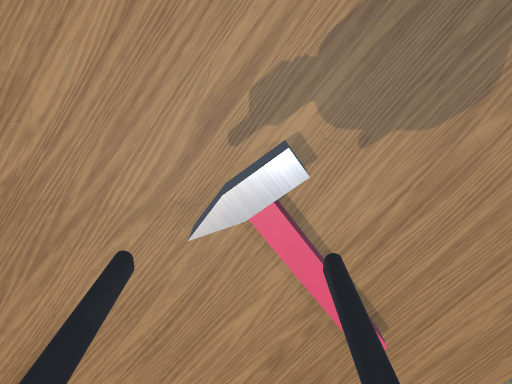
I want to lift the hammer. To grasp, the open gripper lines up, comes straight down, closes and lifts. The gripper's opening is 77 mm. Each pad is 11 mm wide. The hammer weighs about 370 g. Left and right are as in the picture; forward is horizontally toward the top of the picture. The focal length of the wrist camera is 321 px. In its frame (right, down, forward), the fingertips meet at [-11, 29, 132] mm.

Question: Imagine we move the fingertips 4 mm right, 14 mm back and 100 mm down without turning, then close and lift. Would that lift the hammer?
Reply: Yes.
